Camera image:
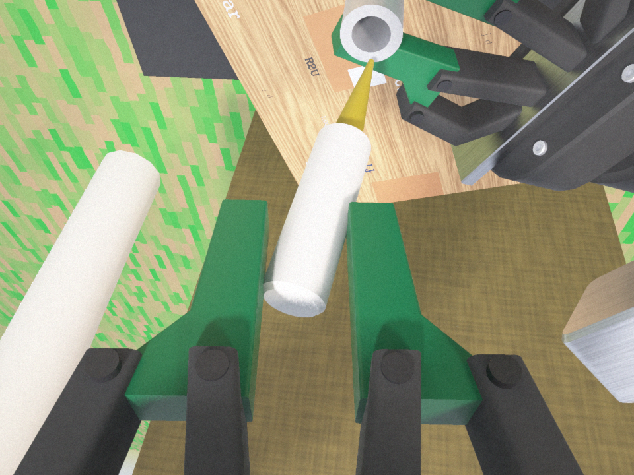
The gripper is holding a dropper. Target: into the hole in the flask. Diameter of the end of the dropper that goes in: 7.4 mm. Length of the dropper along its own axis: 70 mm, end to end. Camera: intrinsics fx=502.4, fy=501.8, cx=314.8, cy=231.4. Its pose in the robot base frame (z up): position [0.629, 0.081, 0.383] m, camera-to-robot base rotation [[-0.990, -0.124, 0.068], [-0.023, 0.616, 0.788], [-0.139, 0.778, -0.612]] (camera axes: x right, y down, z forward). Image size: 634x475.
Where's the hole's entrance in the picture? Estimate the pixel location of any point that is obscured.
[371, 34]
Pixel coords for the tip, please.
[371, 61]
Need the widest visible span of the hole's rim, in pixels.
39 px
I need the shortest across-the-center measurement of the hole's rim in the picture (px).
36 px
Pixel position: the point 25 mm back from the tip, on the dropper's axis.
[348, 130]
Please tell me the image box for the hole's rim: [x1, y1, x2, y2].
[351, 16, 390, 52]
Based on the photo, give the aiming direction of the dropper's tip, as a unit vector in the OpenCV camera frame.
[0.27, -0.81, 0.53]
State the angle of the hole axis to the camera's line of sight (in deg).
31°
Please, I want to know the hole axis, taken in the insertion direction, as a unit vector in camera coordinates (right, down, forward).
[0.13, -0.78, 0.61]
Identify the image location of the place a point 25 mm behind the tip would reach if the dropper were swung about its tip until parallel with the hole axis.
[364, 126]
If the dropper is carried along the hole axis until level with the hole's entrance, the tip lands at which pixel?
[372, 51]
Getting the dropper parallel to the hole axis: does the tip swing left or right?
left
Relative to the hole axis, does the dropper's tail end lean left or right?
left
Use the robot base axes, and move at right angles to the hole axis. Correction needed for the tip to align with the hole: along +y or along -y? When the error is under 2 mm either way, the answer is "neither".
-y
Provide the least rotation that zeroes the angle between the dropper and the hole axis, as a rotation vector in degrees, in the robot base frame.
[5, -8, 0]
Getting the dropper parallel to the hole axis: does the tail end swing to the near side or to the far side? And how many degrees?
near side, 5°
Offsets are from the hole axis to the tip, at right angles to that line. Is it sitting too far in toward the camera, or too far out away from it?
Too far out away from it
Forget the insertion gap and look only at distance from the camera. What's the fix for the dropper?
Move it toward the camera.
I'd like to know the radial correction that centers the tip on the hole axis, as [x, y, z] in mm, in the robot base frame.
[0.8, -4.6, 0.0]
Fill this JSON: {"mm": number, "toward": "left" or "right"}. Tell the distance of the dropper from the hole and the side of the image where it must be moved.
{"mm": 1, "toward": "left"}
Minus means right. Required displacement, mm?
1 mm
